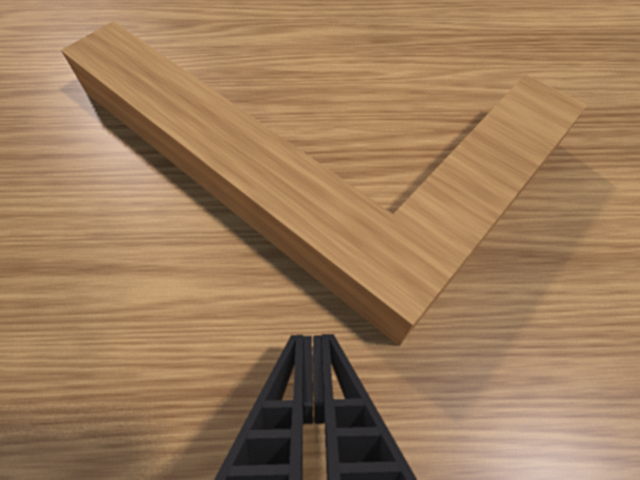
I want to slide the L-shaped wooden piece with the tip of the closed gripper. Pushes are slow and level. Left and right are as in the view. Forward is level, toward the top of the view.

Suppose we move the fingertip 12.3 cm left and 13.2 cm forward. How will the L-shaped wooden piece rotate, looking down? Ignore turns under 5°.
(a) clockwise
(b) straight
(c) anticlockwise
b
